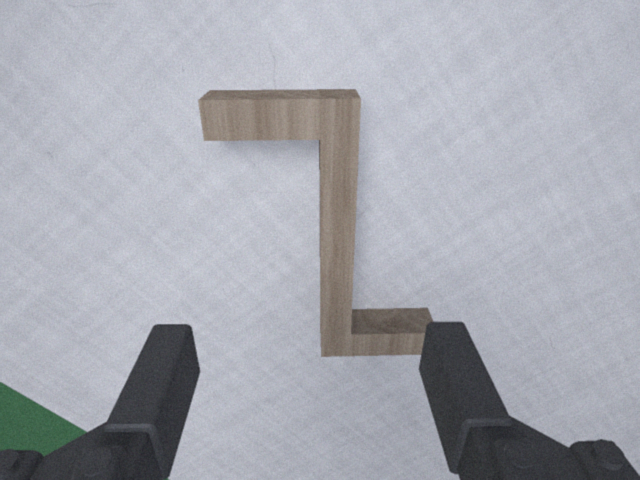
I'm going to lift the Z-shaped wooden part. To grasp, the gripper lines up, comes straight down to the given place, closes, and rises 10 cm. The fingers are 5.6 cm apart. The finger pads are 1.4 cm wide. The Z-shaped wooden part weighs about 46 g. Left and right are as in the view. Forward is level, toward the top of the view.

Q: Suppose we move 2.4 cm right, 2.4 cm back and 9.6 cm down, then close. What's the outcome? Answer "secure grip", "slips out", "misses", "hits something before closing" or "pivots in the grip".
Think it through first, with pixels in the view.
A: Open fingertips: (302, 239) and (418, 238)
Their height above the table: 1.3 cm
Way in: clear.
The fingers overlap it by 0.9 cm from their tips.
Width at the pads: 1.5 cm
Once gripped, the pads press on it head-on.
Weight: about 46 g
Center of mass: (336, 239), 0.2 cm horizontally from the middle of where it's gripped
The pads can hold that.
Answer: secure grip

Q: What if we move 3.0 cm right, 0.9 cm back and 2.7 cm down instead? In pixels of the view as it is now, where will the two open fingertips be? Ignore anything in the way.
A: (315, 305) and (489, 304)

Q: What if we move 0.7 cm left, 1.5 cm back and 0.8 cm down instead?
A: (186, 369) and (384, 367)

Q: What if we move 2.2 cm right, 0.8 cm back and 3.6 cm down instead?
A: (291, 286) and (458, 285)

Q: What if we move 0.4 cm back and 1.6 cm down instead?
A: (212, 318) and (406, 316)

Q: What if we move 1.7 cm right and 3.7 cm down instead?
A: (277, 265) and (447, 264)

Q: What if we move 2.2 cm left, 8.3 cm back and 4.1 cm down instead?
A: (197, 421) and (326, 420)

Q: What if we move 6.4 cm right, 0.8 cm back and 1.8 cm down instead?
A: (430, 320) and (614, 318)

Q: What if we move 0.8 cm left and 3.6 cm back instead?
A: (186, 441) and (377, 438)
